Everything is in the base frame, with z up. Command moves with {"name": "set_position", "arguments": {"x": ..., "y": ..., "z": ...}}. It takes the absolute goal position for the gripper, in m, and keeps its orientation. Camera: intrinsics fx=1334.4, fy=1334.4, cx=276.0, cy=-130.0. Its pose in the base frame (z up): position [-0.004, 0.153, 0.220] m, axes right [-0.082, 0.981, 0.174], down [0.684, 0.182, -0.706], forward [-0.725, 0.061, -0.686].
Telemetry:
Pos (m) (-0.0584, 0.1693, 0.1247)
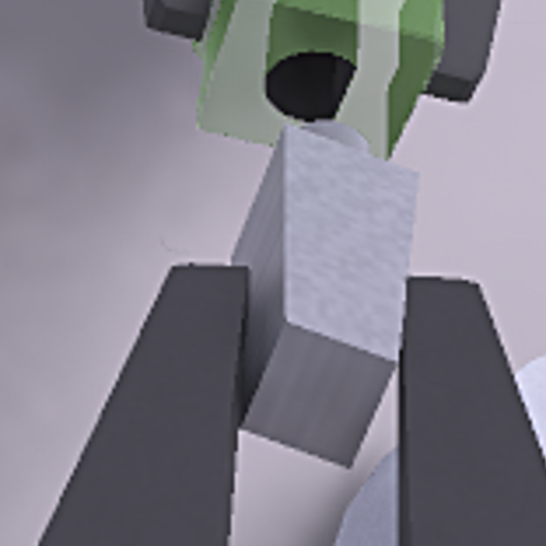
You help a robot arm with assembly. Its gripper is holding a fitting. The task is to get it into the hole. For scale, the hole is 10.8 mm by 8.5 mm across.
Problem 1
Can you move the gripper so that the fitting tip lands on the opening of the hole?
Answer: {"name": "set_position", "arguments": {"x": -0.0679, "y": 0.1677, "z": 0.1246}}
